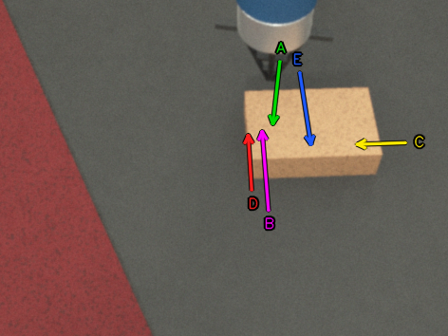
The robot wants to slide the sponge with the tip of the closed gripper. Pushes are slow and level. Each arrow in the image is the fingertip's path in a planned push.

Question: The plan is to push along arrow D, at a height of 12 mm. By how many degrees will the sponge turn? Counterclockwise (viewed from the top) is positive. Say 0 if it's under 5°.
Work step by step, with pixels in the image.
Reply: The push goes from (251, 189) to (248, 135).
In the image, it goes mostly up.
The center of mass is at (309, 132).
The push's line passes left of the center of mass.
Pushing up, left of the center of mass, turns it clockwise.
Answer: -25
